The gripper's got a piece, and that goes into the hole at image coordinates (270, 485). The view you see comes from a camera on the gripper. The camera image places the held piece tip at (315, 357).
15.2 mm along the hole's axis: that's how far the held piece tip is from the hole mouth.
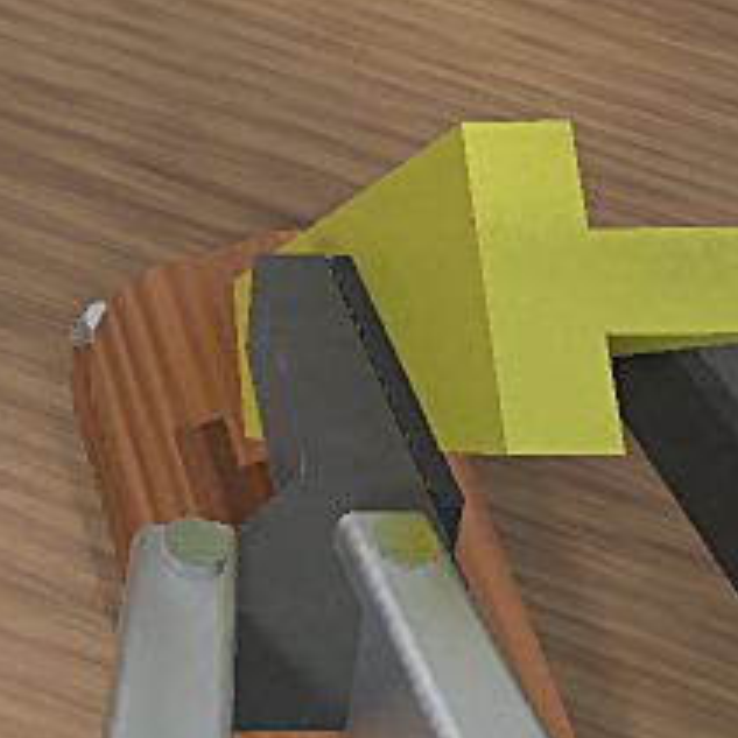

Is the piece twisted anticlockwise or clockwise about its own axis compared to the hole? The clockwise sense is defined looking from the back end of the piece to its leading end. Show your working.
Across its leading end, its midline runs from (307, 280) to (322, 437)
Matched to the hole, that would run from (288, 282) to (342, 434)
So it's rolled about 15° clockwise
Final answer: clockwise
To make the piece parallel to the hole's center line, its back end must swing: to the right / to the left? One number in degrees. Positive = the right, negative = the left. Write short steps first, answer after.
Leading end at (315, 357)
50 mm back along its center line: (400, 337)
If it were straight, that would be at (419, 332)
The difference has a component of 19.1 px to the left
At about 8.29 px/mm, that's 19.1 / 8.29 = 2.3 mm
Its back end leans asin(2.3 / 50) = 3° that way, so its leading end points to the right
Final answer: 3
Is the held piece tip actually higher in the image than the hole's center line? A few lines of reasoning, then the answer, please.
Leading end at (315, 357), hole at (270, 485)
Gap along the axis ≈ 15.2 mm
Pushed straight in, it lands at (292, 362)
Its miss has a component of 123.7 px toward the top of the picture
Scale that way ≈ 6.44 px/mm
Offset = 123.7 / 6.44 = 19.2 mm
Final answer: yes
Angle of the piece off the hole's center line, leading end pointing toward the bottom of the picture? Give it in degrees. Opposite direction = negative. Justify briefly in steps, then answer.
Leading end at (315, 357)
50 mm back along its center line: (400, 337)
If it were straight, that would be at (419, 332)
The difference has a component of 5.0 px toward the bottom of the picture
At about 8.65 px/mm, that's 5.0 / 8.65 = 0.6 mm
Its back end leans asin(0.6 / 50) = 1° that way, so its leading end points toward the top of the picture
Final answer: -1
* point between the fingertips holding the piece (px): (464, 302)
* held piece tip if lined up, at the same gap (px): (292, 489)
